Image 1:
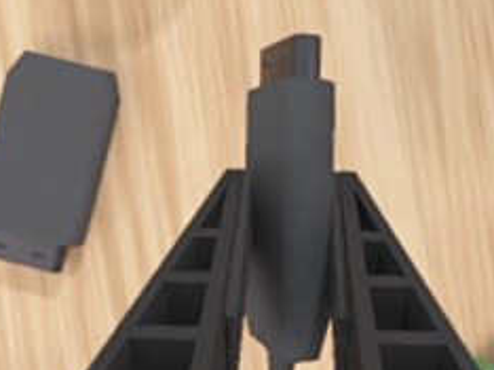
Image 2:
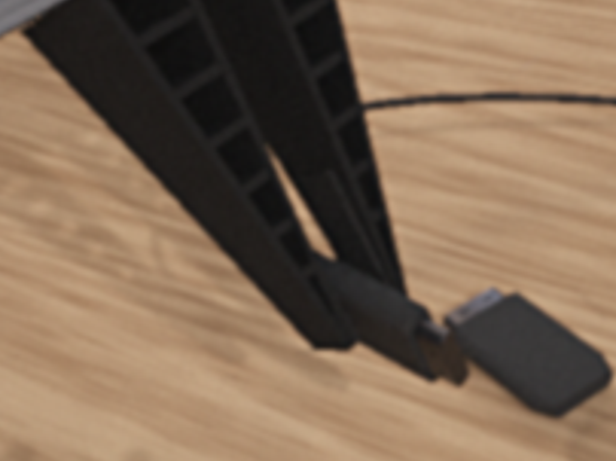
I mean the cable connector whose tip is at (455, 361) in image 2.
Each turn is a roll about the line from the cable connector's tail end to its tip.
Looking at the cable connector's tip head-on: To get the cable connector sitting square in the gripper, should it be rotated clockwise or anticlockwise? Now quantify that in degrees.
19 degrees clockwise
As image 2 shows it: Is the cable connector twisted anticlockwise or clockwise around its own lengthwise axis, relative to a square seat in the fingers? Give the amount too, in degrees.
19 degrees anticlockwise
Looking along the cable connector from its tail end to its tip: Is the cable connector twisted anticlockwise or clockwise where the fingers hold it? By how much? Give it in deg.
19 degrees clockwise
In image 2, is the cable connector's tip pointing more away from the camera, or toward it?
toward
